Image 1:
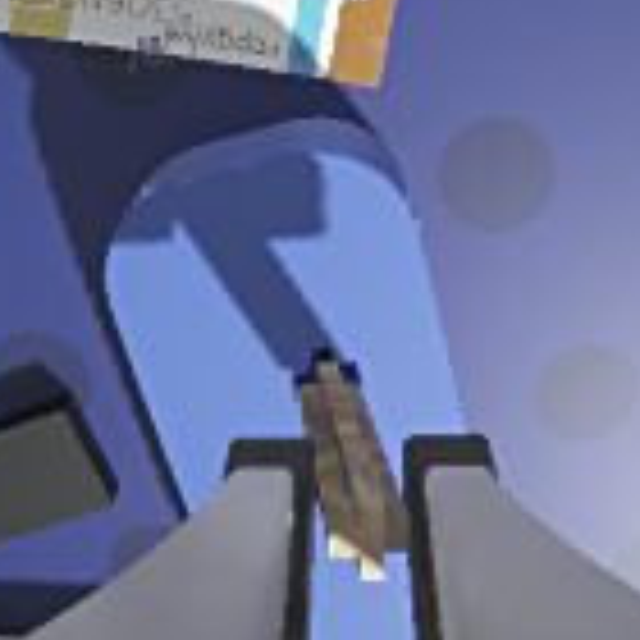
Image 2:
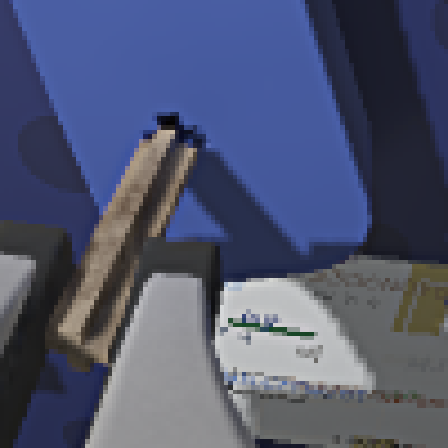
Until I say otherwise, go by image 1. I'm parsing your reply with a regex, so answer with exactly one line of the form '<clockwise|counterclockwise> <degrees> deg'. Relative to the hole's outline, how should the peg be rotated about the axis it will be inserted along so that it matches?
counterclockwise 14 deg
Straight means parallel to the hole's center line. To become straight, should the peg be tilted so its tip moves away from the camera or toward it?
It should be tilted so its tip moves toward the camera.
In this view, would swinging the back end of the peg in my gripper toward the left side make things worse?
No
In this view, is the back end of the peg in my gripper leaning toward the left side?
No
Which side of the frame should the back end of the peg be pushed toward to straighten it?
Left
